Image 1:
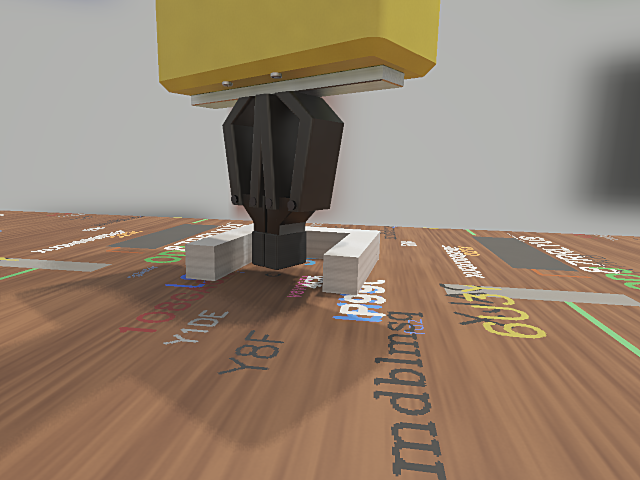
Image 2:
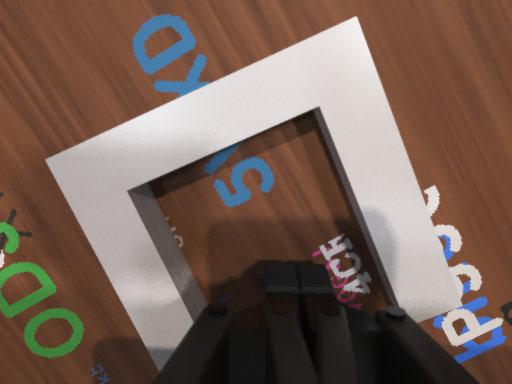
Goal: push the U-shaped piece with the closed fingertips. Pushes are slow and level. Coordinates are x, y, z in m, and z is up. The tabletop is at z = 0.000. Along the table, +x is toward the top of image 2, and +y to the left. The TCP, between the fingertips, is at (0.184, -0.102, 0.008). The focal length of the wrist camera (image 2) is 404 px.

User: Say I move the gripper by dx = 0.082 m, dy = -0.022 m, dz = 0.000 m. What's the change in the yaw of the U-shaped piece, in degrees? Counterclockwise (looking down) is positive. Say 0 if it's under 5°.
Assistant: 37

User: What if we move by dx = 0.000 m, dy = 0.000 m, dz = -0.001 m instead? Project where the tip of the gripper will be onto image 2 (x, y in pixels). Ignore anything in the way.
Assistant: (294, 296)

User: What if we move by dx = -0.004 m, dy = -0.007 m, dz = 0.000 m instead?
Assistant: (315, 308)

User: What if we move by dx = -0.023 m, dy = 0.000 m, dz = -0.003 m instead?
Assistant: (292, 355)

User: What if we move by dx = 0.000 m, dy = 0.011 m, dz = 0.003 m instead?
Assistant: (258, 301)
